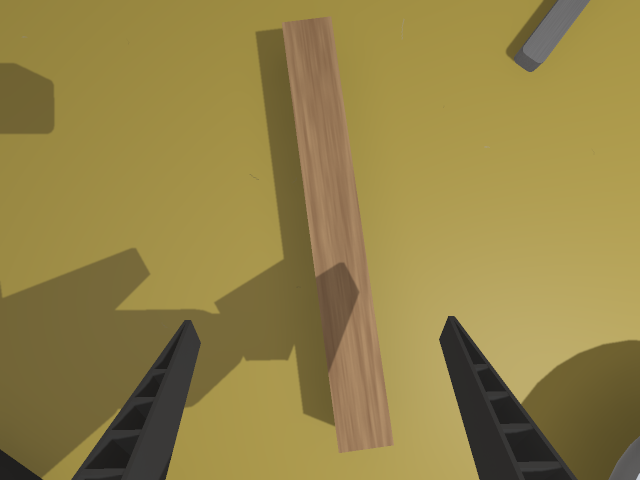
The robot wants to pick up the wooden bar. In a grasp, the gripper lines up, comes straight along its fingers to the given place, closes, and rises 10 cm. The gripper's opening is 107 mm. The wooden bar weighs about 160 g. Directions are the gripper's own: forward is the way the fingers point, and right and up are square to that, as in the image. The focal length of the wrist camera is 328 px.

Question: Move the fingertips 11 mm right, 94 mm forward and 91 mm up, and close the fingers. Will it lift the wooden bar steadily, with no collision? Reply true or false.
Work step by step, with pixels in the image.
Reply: Open fingertips: [226, 48] and [452, 46]
Their height above the table: 82 mm
Way in: clear.
Between the pads: nothing. They close 63 mm short of it.
Answer: false

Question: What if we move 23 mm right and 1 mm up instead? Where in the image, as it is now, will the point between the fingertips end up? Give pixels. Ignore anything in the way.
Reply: [372, 327]

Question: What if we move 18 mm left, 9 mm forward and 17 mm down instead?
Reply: [282, 335]

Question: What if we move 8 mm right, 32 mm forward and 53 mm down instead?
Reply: [333, 335]

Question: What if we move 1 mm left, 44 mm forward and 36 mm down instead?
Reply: [318, 302]
